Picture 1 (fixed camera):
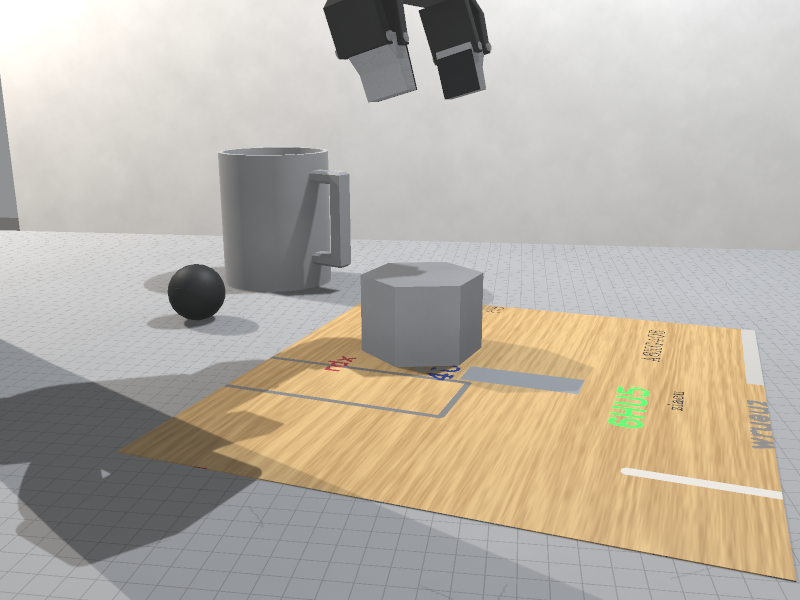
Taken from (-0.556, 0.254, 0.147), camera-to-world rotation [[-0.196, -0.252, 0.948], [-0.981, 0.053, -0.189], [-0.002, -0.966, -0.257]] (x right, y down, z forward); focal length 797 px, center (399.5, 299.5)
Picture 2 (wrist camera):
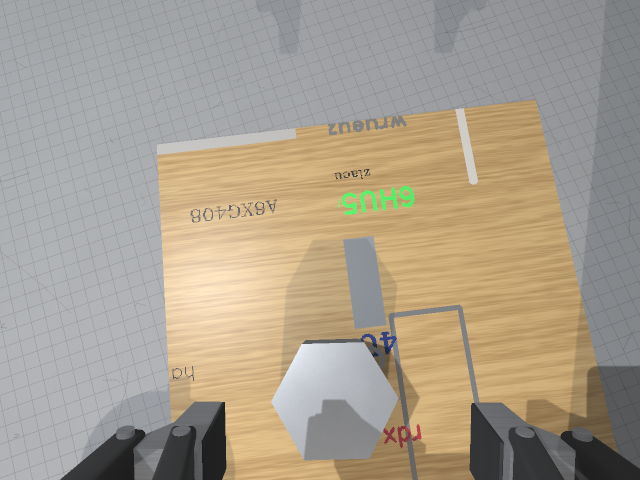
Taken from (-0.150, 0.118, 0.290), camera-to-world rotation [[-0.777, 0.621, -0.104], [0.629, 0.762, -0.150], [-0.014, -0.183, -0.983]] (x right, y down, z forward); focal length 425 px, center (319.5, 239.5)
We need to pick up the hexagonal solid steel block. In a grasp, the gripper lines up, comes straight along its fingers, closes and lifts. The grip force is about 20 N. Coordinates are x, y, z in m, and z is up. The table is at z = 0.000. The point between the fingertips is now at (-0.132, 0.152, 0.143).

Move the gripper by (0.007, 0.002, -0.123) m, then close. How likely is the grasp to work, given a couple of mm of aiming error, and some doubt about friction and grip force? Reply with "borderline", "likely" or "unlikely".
likely
